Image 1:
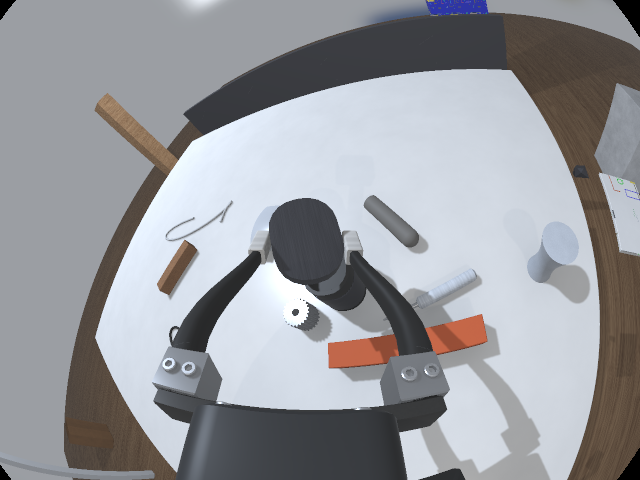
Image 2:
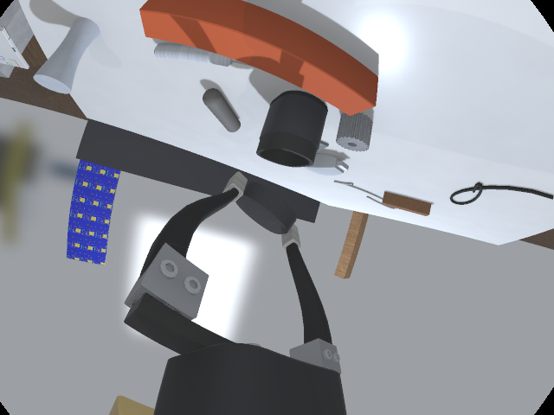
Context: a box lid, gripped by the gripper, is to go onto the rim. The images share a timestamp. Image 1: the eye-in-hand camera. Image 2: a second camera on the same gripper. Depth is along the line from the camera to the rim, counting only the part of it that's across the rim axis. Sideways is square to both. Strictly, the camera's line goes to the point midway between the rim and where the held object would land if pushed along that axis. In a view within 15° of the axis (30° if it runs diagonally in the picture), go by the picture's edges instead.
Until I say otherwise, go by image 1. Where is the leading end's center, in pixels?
[306, 243]

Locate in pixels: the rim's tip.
[325, 264]

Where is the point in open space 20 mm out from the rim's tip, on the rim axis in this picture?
[314, 253]

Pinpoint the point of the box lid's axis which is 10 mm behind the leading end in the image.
[305, 236]

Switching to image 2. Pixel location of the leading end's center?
[268, 204]

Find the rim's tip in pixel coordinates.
[283, 158]

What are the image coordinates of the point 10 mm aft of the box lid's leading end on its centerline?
[260, 213]

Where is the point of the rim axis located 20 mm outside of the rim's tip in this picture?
[276, 181]

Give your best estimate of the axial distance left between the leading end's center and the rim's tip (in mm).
39.2

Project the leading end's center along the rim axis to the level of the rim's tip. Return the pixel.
[281, 157]

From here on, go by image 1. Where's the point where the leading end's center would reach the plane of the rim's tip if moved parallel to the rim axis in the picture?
[328, 265]

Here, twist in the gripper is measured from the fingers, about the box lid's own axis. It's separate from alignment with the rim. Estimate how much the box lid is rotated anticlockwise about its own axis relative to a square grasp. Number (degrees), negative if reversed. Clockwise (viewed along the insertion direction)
13

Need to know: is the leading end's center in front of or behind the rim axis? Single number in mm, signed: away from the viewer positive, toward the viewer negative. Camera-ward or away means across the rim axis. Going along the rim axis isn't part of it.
-3.2

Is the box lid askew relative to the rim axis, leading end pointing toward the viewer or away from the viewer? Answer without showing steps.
away

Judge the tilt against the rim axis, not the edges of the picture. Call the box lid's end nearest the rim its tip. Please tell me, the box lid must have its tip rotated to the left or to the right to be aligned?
To the right.

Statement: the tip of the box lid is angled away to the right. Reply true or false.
false

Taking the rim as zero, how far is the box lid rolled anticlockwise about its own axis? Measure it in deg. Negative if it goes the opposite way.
14

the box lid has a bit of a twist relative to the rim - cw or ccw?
ccw
